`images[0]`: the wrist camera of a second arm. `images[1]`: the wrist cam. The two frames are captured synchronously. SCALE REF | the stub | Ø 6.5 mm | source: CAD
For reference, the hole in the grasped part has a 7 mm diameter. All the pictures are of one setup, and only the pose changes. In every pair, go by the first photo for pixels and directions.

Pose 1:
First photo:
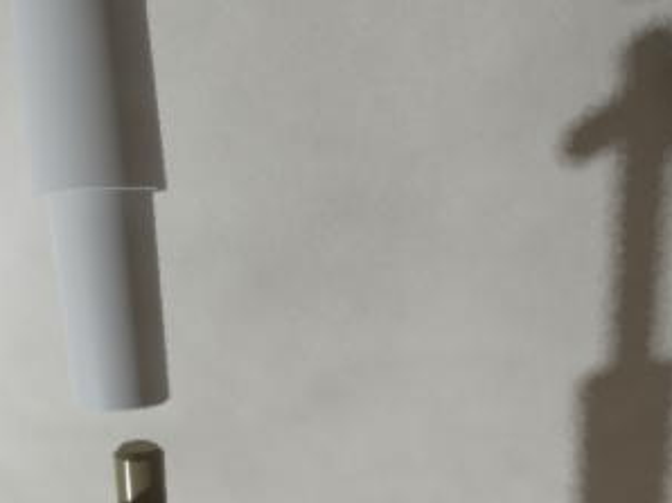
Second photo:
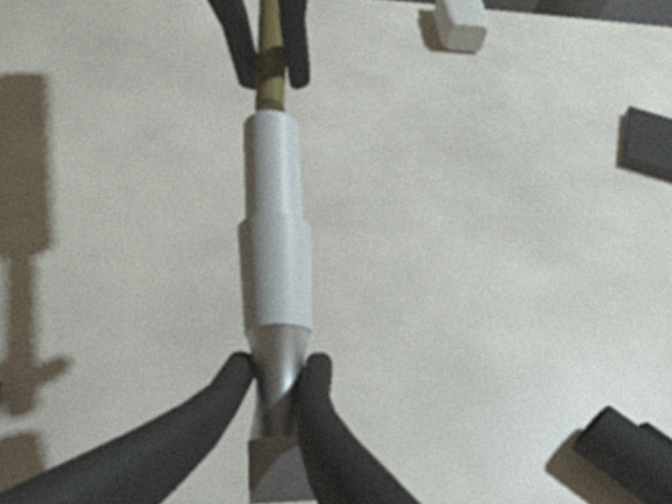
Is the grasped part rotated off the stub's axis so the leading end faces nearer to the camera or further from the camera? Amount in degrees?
6 deg nearer
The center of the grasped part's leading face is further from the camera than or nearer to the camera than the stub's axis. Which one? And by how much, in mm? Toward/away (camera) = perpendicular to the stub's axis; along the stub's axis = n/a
3.2 mm nearer
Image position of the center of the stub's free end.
[138, 446]
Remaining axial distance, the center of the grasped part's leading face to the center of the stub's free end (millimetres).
6.8 mm

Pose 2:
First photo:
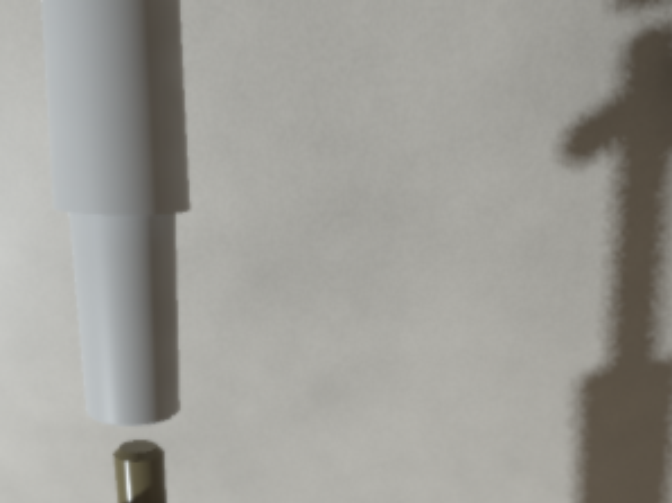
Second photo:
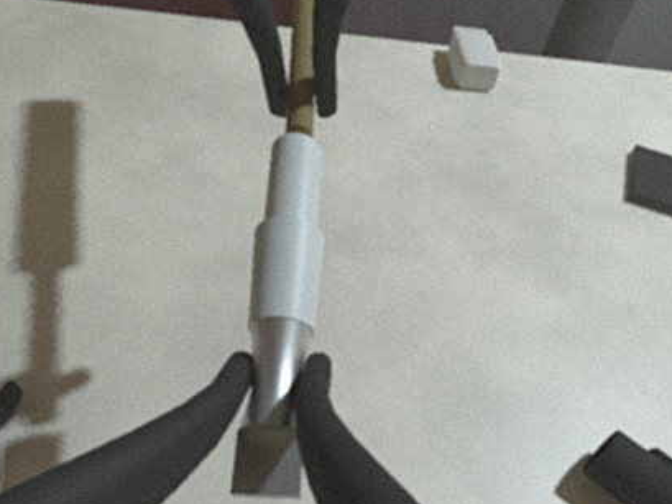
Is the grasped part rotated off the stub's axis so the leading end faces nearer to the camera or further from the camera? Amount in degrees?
2 deg further
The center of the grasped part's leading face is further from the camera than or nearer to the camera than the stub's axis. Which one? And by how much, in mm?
1.7 mm nearer
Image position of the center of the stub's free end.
[138, 446]
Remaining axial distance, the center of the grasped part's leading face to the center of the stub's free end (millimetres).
5.2 mm

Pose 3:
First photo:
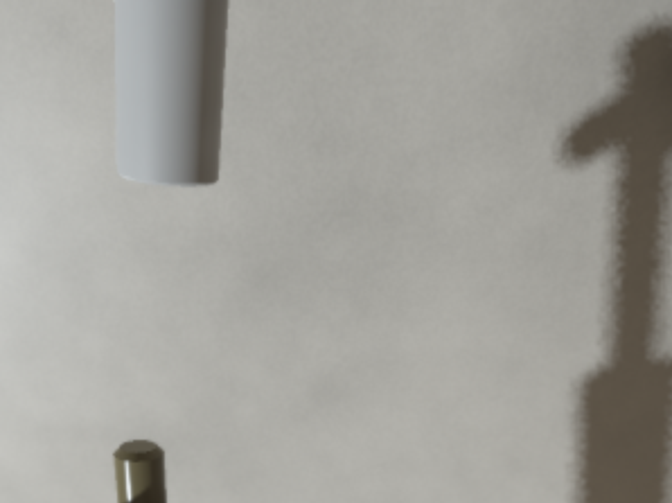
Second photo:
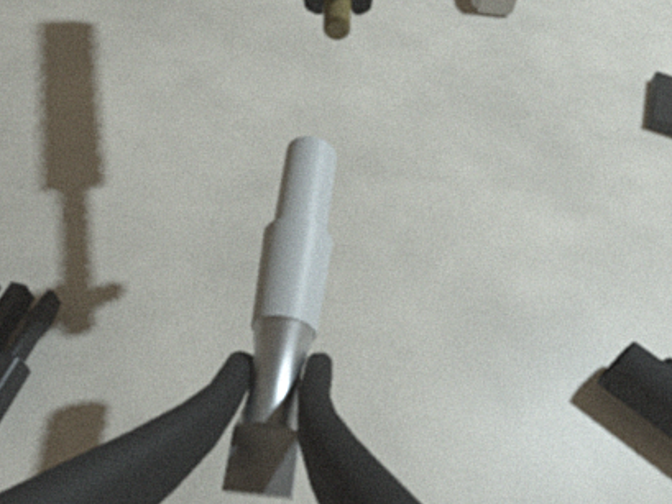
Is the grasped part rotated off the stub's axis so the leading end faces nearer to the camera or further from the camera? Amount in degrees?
7 deg further
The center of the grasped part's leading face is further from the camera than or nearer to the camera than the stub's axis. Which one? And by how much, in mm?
2.5 mm further
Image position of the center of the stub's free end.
[138, 446]
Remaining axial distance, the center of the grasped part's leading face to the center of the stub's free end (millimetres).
30.5 mm

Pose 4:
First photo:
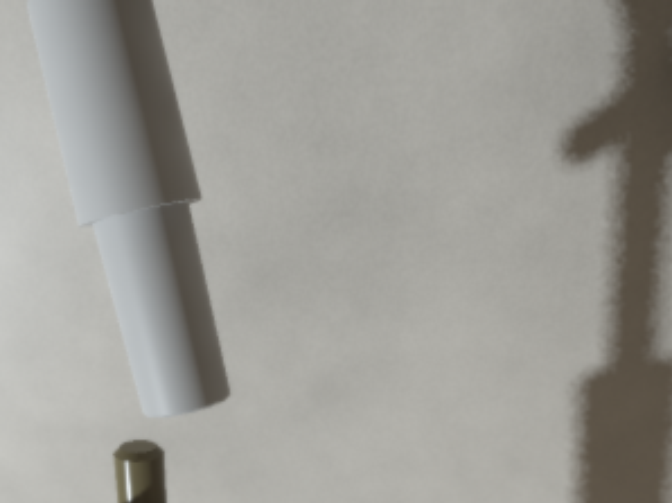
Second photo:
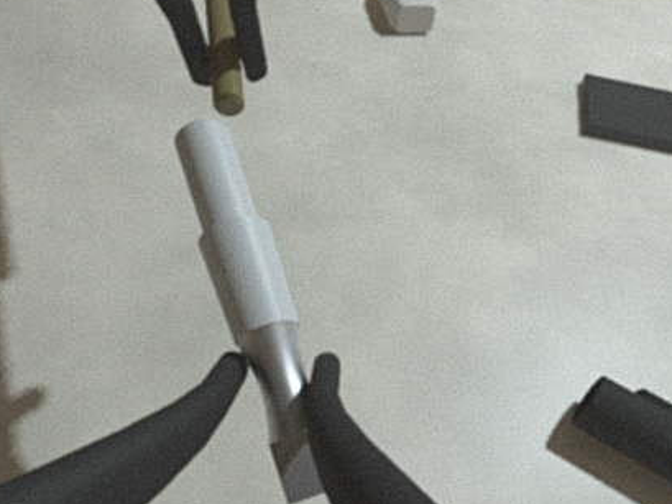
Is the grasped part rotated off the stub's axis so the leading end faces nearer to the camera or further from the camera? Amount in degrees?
7 deg nearer
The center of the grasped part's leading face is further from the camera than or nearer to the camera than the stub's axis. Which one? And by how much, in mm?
0.9 mm further
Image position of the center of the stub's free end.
[138, 446]
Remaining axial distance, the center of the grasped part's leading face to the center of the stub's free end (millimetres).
4.9 mm
